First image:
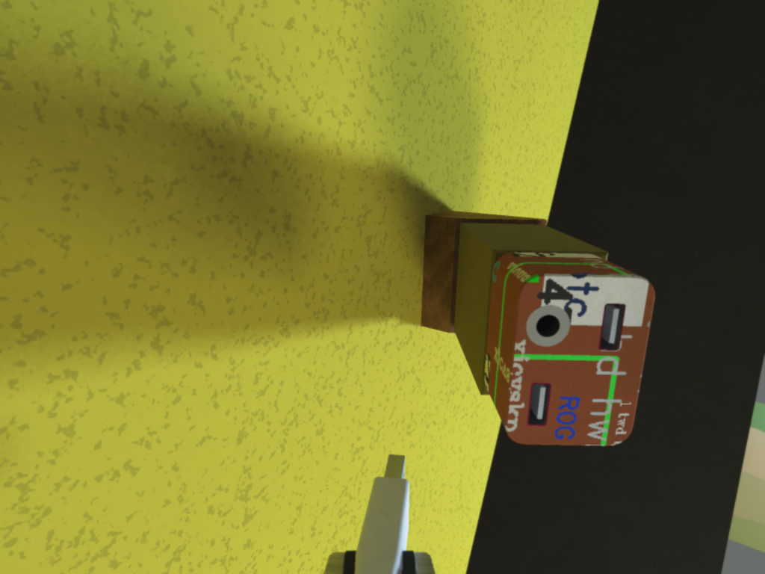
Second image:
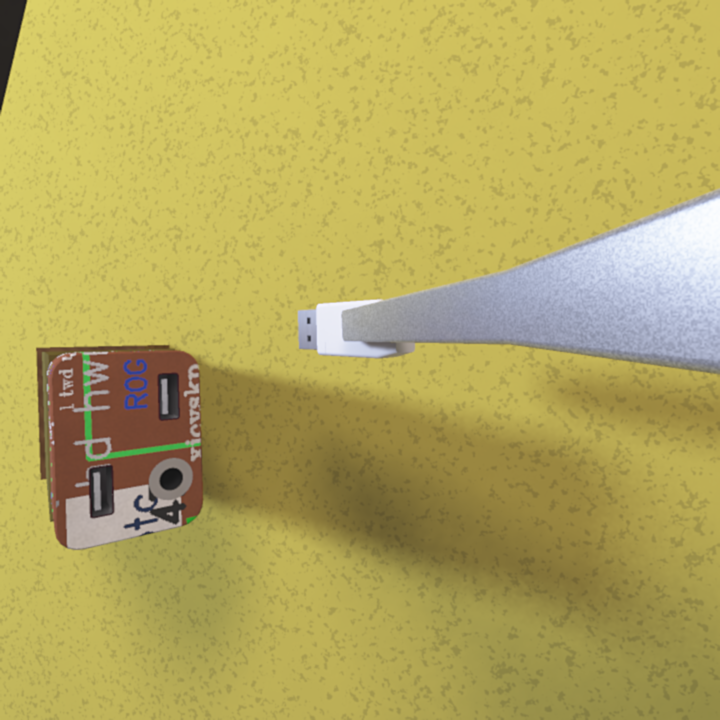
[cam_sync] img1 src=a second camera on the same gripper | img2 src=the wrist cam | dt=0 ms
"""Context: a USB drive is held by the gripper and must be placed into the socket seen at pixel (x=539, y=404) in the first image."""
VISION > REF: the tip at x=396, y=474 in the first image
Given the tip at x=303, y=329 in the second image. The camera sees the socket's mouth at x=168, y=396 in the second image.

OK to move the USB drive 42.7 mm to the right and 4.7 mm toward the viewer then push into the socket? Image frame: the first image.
Not yet. Swing the USB drive's back end 6.7° to the right and 4.4° away from the viewer, pivoting on its tip. Then make that move, and guide it straight in.
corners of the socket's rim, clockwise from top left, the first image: x=532, y=384, x=550, y=384, x=545, y=424, x=528, y=424
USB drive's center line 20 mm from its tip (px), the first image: x=387, y=524
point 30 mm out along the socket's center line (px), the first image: x=581, y=472
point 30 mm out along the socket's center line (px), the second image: x=199, y=406
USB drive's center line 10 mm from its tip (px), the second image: x=323, y=329
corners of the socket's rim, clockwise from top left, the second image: x=158, y=374, x=177, y=373, x=178, y=417, x=160, y=419
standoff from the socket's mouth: 6.7 mm
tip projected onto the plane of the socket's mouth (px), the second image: x=294, y=330
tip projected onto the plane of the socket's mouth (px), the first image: x=396, y=459
